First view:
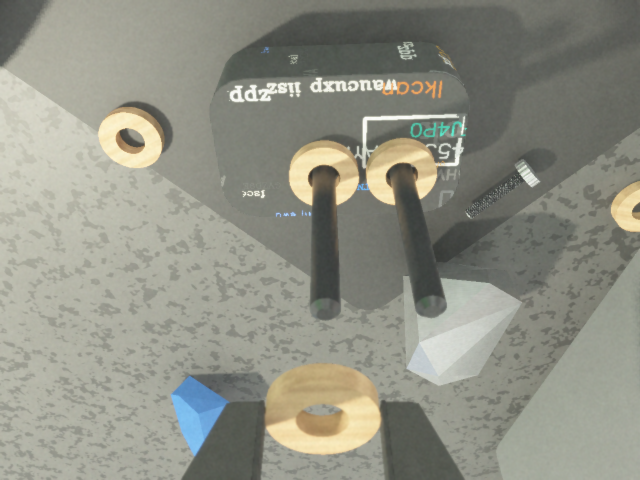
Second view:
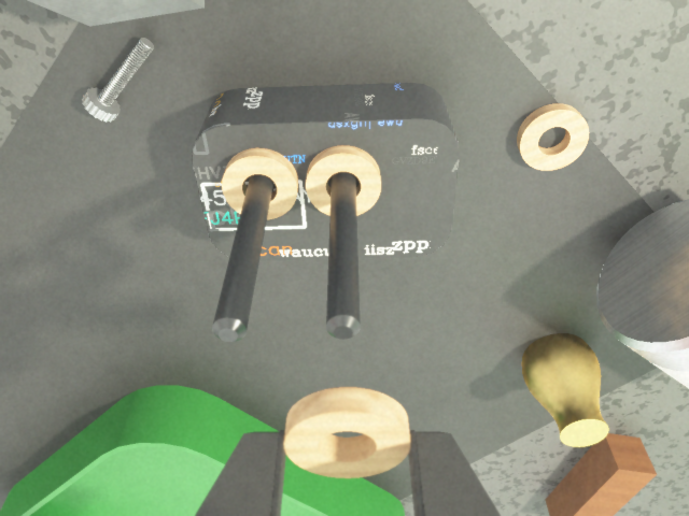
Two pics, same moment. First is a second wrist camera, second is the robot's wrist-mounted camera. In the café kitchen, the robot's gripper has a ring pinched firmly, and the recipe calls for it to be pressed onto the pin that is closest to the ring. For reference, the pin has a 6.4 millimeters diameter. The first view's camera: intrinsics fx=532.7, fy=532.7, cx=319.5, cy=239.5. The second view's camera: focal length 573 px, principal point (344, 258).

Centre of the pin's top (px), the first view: (325, 314)
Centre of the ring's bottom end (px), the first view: (322, 399)
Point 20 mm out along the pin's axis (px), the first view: (326, 399)
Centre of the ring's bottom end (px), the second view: (347, 422)
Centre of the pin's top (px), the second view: (343, 332)
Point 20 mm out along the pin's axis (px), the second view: (342, 424)
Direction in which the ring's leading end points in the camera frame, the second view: [0.00, -0.66, 0.75]
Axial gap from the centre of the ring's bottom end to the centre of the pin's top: 0.0197 m
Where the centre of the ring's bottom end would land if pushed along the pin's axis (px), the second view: (346, 331)
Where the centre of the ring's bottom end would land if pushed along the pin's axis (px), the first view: (322, 315)
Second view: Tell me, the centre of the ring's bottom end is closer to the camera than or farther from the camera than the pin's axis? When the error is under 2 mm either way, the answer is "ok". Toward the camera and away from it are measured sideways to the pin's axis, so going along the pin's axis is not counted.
ok
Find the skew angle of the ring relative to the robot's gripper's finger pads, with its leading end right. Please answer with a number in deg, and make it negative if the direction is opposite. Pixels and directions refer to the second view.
0.0
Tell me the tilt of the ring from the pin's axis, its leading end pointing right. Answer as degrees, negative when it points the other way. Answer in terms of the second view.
0.0
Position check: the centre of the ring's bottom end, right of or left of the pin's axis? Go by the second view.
Right
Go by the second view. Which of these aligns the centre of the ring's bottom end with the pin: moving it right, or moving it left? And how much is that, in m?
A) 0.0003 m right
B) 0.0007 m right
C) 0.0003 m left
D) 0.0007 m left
D
